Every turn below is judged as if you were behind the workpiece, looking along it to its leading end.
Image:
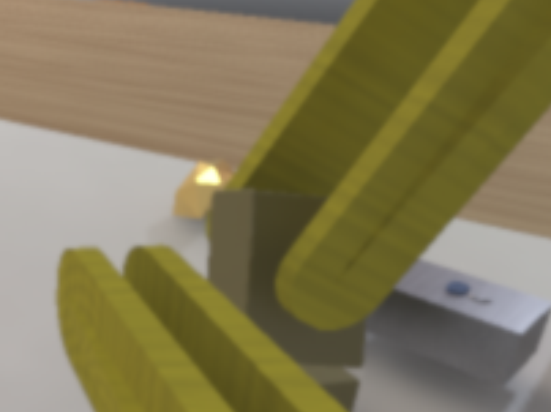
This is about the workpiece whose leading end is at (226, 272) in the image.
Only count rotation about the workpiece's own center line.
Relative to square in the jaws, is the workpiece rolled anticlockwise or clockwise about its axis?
clockwise
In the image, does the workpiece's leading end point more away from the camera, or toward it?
toward
